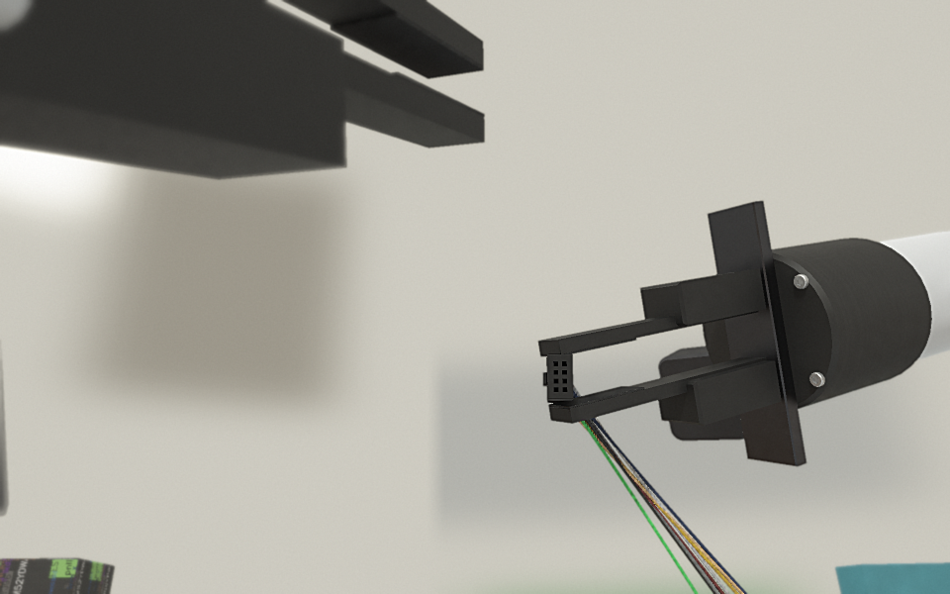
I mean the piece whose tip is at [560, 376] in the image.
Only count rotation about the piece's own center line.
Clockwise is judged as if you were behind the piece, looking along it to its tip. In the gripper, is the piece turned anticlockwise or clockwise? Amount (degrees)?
9° anticlockwise
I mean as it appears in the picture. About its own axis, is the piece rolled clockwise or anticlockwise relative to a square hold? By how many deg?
9° clockwise
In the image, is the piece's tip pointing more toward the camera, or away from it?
Toward
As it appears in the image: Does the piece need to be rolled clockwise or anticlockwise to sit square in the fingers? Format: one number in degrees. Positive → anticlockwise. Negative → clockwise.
9
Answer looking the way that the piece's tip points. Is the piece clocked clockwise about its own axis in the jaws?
No
